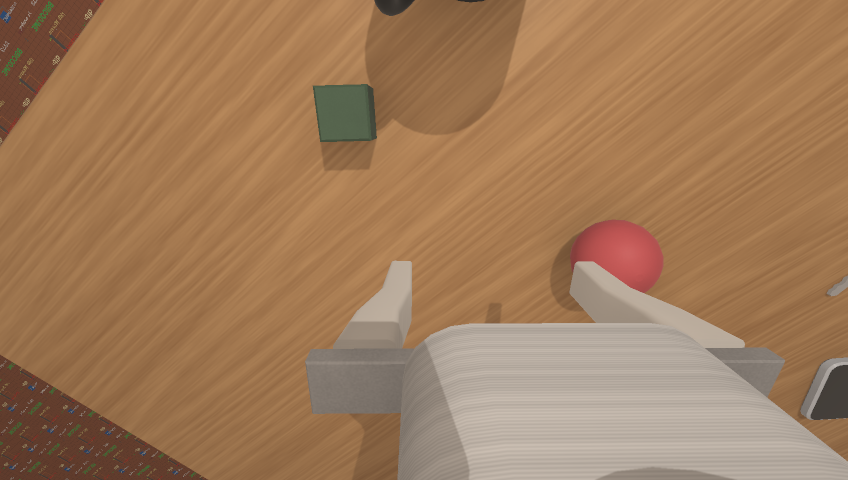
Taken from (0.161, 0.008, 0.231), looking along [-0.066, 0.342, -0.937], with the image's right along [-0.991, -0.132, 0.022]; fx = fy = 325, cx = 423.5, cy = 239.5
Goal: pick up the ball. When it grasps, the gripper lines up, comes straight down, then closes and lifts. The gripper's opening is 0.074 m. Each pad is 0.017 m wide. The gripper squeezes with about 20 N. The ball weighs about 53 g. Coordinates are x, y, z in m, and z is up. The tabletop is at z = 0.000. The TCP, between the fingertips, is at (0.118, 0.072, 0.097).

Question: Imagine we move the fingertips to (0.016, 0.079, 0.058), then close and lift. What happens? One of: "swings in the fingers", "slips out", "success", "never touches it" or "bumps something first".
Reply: never touches it
